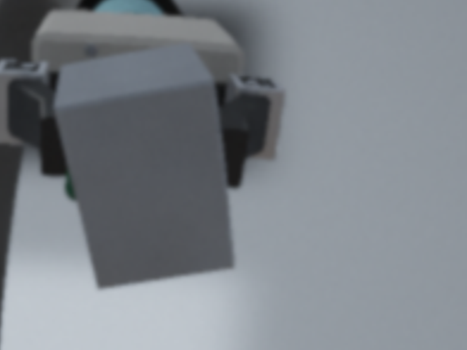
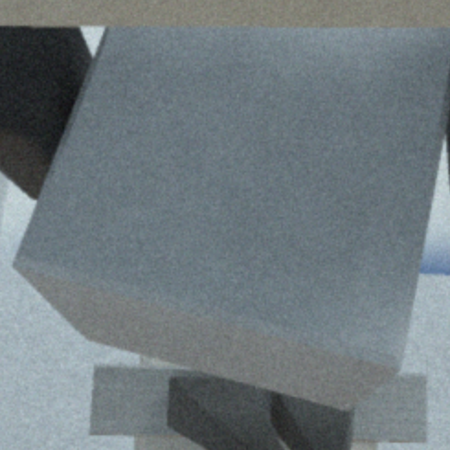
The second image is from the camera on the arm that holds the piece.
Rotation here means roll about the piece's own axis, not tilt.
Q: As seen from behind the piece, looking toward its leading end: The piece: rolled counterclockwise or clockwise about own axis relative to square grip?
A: Clockwise

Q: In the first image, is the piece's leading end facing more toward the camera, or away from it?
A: Toward
